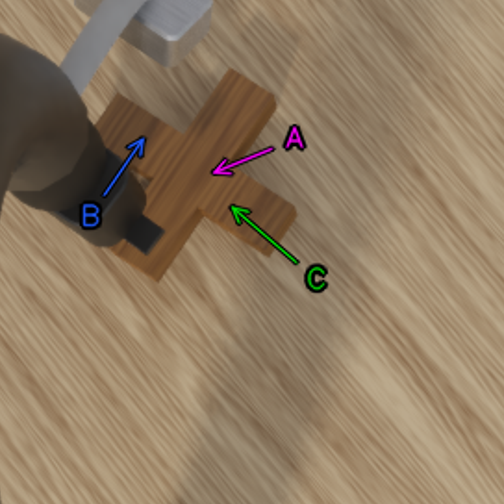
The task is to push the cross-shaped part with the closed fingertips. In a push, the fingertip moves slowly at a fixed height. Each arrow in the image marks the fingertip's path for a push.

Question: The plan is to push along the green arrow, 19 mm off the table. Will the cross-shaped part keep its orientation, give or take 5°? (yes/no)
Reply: yes
